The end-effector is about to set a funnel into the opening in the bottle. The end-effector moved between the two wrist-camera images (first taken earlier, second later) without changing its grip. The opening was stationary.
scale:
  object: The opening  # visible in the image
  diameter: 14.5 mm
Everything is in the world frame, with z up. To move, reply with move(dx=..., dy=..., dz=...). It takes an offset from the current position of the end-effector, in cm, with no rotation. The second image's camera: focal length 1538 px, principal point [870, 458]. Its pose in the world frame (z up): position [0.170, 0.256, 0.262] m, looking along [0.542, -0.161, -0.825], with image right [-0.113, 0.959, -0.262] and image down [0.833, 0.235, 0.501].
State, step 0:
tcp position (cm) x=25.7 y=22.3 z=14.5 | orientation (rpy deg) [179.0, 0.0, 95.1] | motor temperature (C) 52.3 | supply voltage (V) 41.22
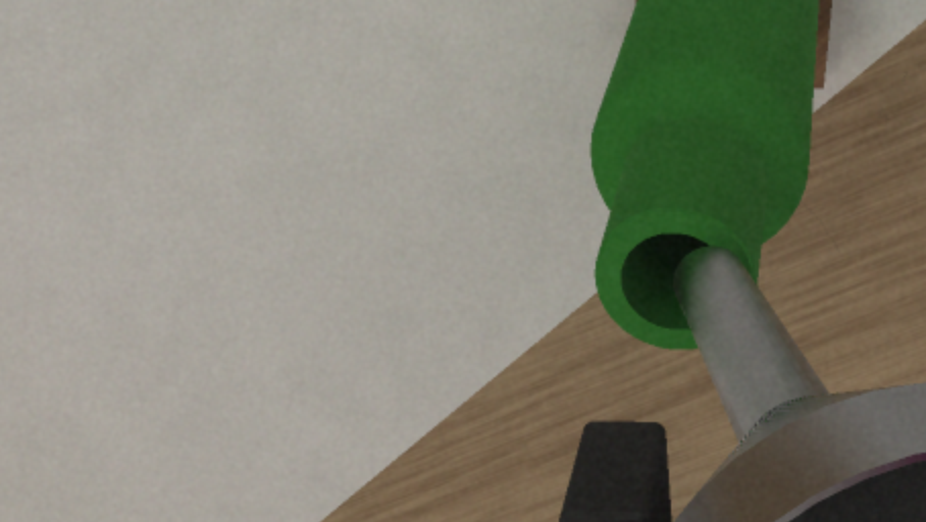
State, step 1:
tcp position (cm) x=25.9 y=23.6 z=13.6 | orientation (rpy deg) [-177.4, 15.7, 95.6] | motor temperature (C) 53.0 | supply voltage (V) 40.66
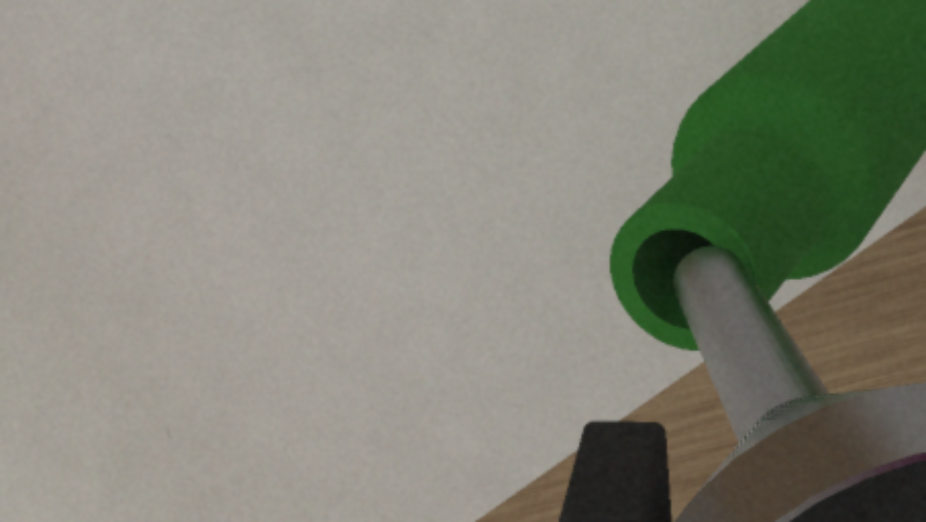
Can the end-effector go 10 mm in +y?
move(dx=0.0, dy=1.0, dz=0.0)
